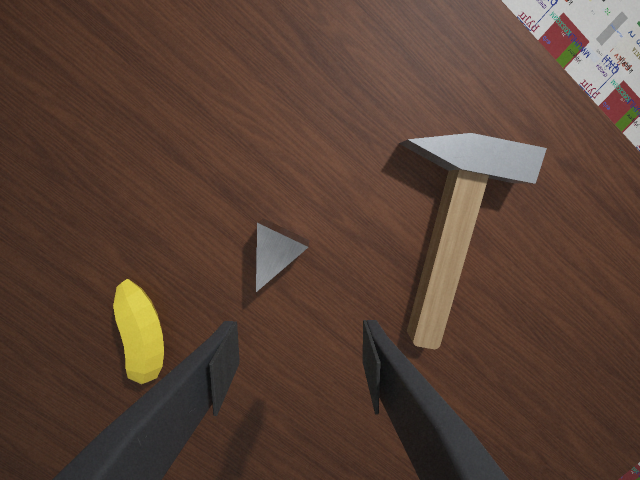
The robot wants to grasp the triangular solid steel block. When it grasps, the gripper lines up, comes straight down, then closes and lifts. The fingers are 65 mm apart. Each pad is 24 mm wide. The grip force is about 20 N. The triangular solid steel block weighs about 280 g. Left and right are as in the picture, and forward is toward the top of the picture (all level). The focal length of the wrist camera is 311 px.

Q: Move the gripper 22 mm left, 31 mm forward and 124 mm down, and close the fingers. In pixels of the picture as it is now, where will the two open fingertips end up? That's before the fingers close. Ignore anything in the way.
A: (246, 238) and (319, 238)

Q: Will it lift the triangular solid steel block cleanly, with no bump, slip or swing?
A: Yes

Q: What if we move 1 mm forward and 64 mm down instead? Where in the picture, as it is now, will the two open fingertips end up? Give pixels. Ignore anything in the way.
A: (260, 295) and (350, 294)

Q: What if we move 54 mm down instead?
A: (258, 302) and (351, 301)
